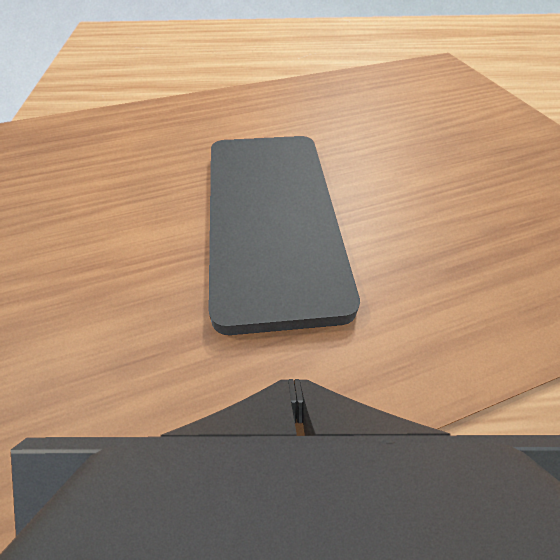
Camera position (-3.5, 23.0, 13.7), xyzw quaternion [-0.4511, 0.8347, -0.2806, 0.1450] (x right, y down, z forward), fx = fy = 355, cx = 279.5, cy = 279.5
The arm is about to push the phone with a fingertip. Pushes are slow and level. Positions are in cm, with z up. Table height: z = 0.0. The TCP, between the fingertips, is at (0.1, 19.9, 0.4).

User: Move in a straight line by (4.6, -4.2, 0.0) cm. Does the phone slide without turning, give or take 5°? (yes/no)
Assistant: no

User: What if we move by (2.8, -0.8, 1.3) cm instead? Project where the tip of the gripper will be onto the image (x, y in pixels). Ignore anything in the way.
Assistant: (272, 308)

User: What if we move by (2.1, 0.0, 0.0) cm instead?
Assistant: (264, 345)

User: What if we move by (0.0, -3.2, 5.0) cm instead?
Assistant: (390, 270)
